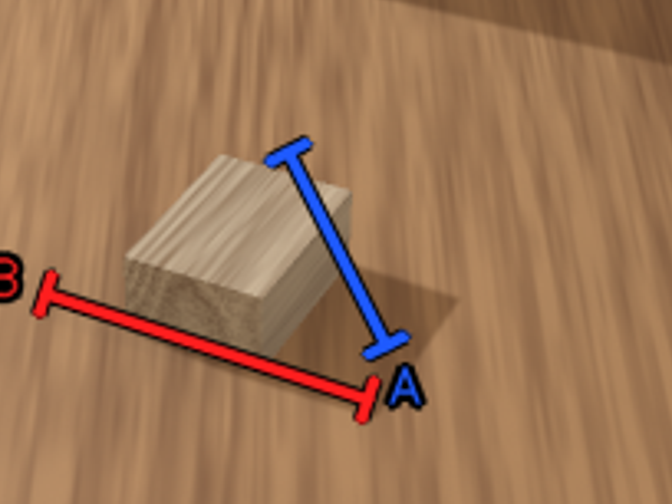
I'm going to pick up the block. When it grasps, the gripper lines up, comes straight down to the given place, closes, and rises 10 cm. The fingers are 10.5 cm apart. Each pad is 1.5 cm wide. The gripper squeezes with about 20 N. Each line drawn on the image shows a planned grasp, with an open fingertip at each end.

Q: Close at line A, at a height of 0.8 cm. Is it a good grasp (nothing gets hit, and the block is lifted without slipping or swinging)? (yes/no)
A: no
